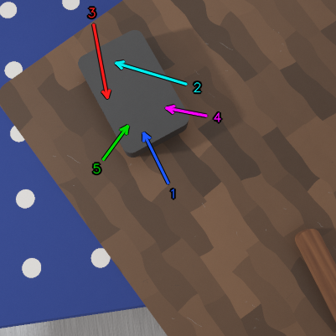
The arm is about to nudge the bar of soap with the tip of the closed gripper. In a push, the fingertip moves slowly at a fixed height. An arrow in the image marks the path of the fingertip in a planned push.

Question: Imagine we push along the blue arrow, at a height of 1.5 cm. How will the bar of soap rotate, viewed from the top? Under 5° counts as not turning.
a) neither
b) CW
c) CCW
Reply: a
